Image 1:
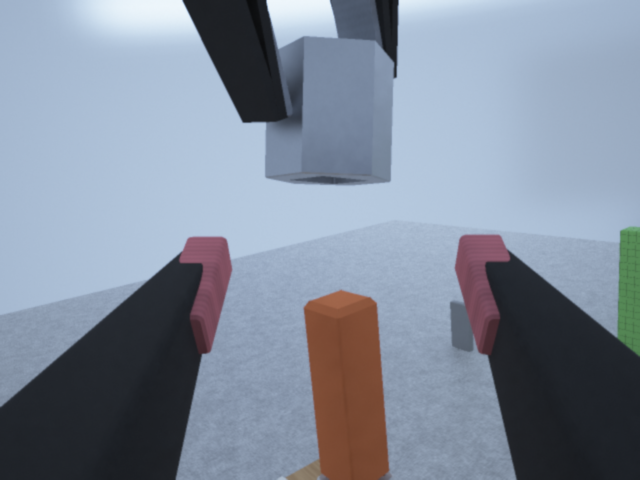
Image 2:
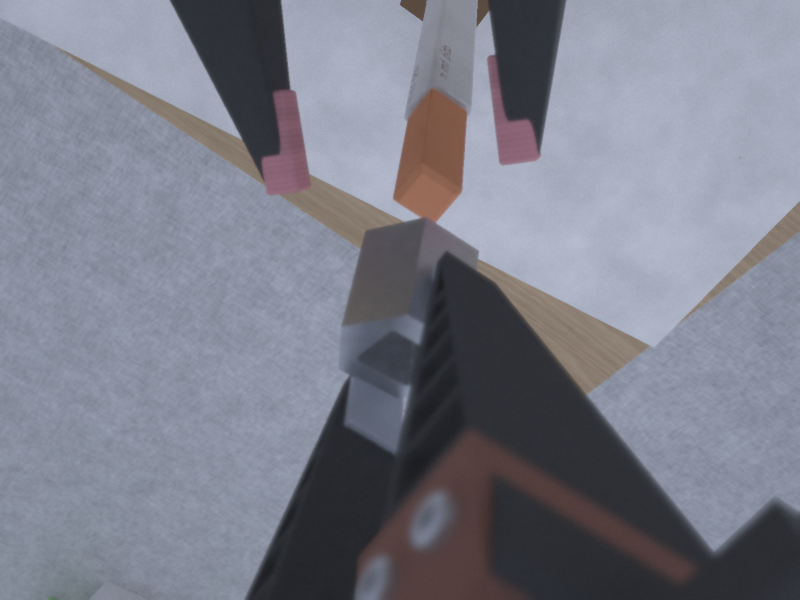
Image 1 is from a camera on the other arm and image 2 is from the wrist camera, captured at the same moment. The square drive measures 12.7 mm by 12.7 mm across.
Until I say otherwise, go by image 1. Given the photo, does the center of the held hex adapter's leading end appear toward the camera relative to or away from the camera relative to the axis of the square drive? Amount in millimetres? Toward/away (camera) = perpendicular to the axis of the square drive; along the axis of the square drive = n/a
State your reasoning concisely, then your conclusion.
Image 1: leading end at [328, 180], square drive at [339, 298]
Image 2: leading end at [418, 262], square drive at [426, 197]
Let g be the gap along the axis, d the offset away from image 1's camera, and s the offset to the right in image 1
s ≈ 0.0 mm
In image 1 it looks 26.1 mm out along the axis: 0.95 g + 0.31 d = 26.1
In image 2 it looks 14.0 mm out along the axis: 0.51 g + 0.8 d + 0.3 s = 14.0
Solving: g = 27.5 mm, d = 0.0 mm
=> 0.0 mm

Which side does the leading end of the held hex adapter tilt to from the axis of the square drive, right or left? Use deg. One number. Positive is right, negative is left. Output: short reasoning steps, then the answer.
Leading end at [328, 180]
20 mm back along its center line: [330, 89]
If it were straight, that would be at [320, 86]
The difference has a component of 10.4 px right
At about 4.62 px/mm, that's 10.4 / 4.62 = 2.3 mm
Its rear end leans asin(2.3 / 20) = 7° that way, so its leading end points left
=> -7

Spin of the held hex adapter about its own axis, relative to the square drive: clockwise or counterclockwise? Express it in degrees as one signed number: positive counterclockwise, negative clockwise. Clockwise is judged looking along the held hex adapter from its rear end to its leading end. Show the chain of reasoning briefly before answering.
Across its leading end, its midline runs from [282, 175] to [369, 184]
Matched to the square drive, that would run from [283, 175] to [367, 184]
So it's rolled about 3° clockwise
=> -3

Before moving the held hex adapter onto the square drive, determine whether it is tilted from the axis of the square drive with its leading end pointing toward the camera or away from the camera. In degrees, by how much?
Toward, 10 deg
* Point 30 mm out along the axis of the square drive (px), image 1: [327, 169]
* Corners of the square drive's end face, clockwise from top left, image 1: [307, 300], [341, 289], [371, 297], [337, 309]
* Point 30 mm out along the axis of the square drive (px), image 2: [417, 268]
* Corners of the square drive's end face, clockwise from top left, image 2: [421, 170], [457, 194], [431, 223], [396, 201]
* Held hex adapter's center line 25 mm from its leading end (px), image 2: [401, 352]
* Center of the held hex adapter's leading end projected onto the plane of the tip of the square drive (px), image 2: [426, 197]
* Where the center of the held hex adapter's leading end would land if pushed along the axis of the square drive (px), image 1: [339, 299]
